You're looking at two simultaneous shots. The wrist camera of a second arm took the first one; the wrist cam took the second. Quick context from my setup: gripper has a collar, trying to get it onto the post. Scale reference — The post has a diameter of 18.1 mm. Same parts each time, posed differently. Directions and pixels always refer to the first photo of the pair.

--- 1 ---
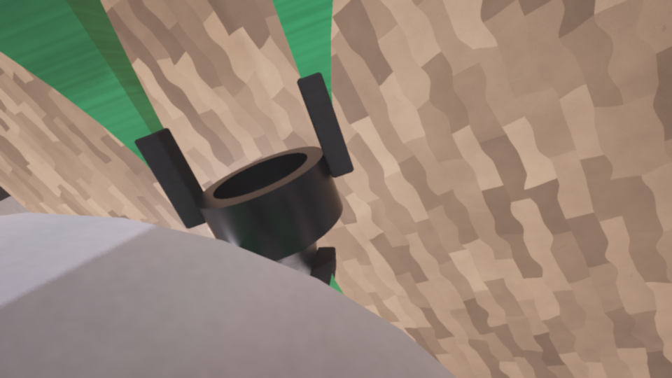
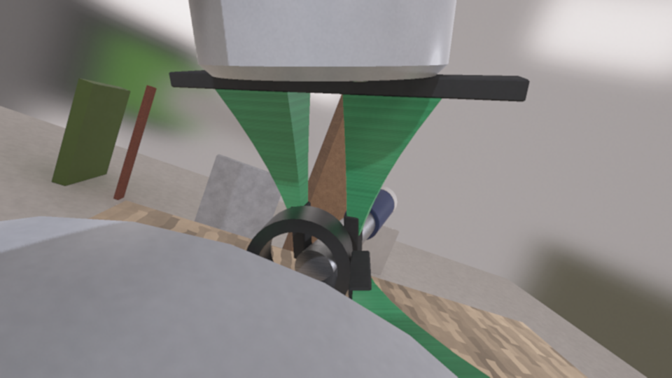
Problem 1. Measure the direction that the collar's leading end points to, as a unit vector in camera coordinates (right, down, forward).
[0.32, 0.87, 0.37]

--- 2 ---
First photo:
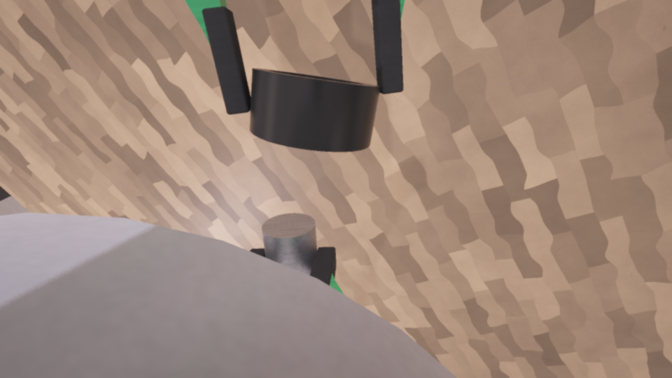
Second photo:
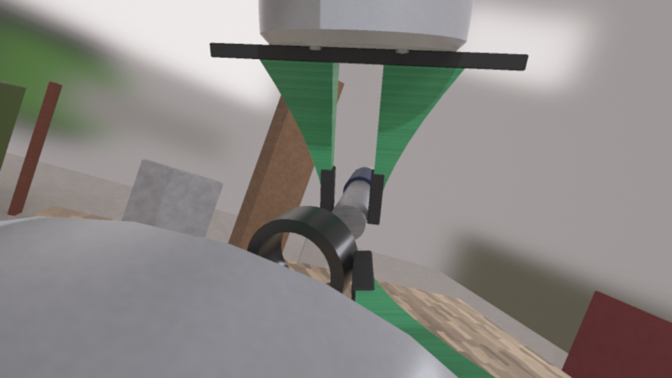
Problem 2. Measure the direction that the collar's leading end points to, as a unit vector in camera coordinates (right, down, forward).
[-0.14, 0.93, 0.35]
